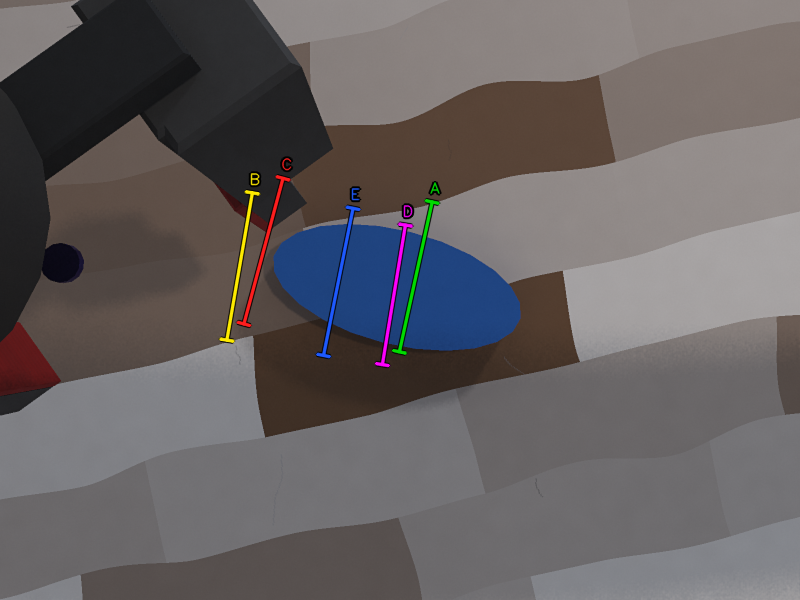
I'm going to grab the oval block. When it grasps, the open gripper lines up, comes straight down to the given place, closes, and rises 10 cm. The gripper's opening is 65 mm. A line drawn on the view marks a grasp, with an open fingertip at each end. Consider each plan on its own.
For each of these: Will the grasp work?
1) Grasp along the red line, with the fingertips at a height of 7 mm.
No.
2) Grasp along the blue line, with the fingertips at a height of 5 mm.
Yes.
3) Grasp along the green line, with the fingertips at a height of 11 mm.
Yes.
